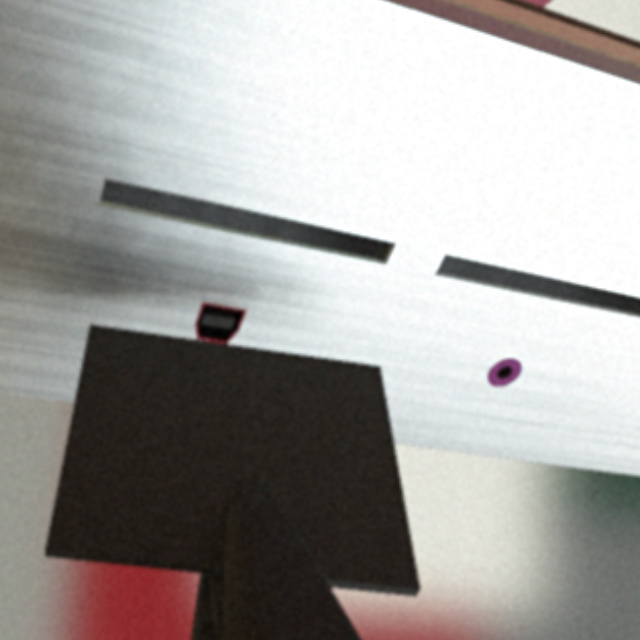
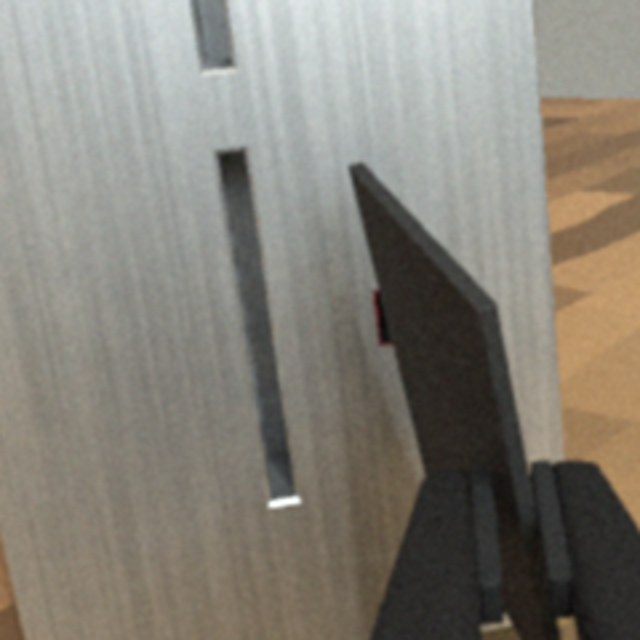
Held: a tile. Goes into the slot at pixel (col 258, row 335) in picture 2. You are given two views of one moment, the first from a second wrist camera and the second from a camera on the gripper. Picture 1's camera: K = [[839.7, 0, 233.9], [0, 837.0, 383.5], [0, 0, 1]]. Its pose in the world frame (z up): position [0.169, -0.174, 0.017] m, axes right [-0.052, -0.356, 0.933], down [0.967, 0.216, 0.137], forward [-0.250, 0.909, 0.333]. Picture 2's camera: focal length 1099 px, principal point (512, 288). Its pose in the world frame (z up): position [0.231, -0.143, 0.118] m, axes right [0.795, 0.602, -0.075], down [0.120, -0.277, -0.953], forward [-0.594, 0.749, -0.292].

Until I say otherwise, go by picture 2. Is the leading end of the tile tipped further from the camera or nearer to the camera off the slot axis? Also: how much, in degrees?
nearer, 10°

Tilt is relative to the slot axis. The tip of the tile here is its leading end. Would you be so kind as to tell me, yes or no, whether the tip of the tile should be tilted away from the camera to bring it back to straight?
Yes

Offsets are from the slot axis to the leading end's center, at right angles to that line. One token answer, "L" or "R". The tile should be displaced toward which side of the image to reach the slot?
L

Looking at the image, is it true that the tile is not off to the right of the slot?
No

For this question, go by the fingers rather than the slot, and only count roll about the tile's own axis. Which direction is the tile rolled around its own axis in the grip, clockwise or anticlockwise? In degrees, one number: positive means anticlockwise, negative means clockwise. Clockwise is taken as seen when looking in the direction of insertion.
+8

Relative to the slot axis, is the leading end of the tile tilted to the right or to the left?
left

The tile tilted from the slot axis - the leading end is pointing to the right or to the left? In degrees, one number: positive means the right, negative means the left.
-8

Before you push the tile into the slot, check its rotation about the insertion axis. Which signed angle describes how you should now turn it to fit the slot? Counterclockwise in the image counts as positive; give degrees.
-8°
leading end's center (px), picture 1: (237, 348)
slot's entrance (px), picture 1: (254, 224)
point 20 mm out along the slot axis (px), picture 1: (280, 282)
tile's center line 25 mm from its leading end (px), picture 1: (237, 451)
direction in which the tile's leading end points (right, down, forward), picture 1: [0.00, -0.69, 0.72]
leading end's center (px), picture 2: (396, 335)
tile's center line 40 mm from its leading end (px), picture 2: (502, 483)
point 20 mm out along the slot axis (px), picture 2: (261, 381)
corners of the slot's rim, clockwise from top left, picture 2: (217, 154), (245, 150), (296, 499), (271, 503)
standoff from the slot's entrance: 12 mm
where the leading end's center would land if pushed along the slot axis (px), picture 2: (386, 311)
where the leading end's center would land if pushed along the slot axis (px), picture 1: (226, 314)

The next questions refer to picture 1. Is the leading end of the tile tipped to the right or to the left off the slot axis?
right

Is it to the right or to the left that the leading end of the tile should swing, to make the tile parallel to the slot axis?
left

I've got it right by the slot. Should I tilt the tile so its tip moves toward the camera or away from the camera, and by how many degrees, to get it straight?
Tip away from the camera, 2°

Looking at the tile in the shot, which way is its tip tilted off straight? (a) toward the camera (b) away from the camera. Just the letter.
a
